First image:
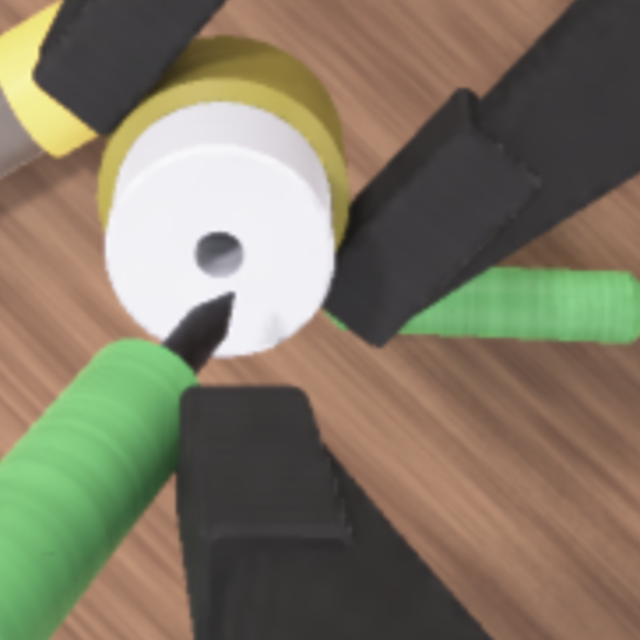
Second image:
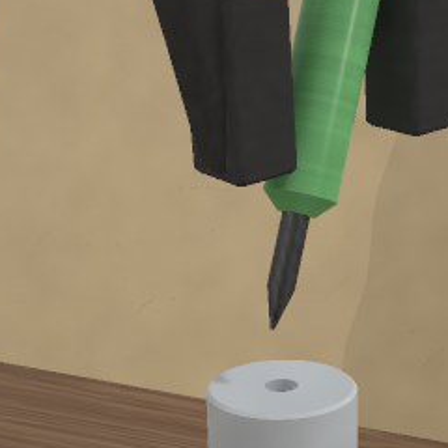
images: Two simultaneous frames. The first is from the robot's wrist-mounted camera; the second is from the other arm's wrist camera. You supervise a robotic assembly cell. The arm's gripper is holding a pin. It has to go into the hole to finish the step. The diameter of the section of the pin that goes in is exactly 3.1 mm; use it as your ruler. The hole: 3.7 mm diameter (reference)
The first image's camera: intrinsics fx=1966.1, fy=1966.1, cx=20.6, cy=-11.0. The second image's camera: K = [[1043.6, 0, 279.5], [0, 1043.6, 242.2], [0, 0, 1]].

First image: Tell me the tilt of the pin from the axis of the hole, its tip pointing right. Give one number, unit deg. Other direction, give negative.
20
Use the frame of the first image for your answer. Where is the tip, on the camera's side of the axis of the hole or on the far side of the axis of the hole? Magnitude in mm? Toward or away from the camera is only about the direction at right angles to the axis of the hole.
0.0 mm
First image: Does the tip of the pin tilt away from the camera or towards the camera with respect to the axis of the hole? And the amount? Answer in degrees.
towards, 5°
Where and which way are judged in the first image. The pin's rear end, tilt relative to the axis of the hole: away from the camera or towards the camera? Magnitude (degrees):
away, 5°
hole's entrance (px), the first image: (219, 254)
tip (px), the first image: (232, 293)
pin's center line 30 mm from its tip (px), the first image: (39, 528)
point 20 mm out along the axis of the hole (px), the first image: (211, 379)
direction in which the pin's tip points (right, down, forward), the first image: [0.46, -0.32, 0.83]
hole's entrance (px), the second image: (281, 385)
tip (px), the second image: (272, 329)
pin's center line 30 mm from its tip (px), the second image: (328, 61)
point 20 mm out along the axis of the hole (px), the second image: (277, 209)
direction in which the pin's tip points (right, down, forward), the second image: [-0.20, 0.98, -0.04]
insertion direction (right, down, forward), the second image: [0.02, 0.97, 0.25]
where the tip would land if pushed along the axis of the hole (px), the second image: (273, 387)
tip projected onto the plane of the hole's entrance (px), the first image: (234, 255)
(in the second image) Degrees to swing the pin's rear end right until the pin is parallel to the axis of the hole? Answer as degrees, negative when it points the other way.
-13
